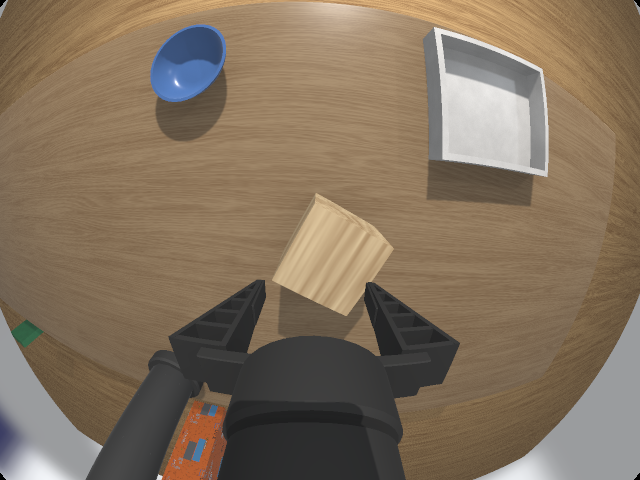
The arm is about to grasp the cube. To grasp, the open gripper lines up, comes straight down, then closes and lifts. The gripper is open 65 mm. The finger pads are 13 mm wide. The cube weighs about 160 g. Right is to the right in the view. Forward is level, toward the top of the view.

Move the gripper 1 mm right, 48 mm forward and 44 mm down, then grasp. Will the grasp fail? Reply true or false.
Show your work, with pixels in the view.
Open fingertips: (274, 205) and (359, 207)
Their height above the table: 41 mm
Way in: clear.
The fingers overlap it by 24 mm from their tips.
They meet a corner or a slope.
That's too steep for friction to hold.
Answer: true

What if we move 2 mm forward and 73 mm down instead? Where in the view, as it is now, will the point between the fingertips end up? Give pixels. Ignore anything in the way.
(316, 250)

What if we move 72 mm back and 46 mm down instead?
(316, 332)

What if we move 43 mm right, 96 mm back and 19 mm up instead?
(368, 400)

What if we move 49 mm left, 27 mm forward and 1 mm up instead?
(235, 252)

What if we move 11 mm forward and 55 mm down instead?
(316, 247)

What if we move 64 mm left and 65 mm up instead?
(177, 350)

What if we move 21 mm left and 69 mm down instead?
(292, 253)

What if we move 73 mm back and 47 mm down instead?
(316, 333)
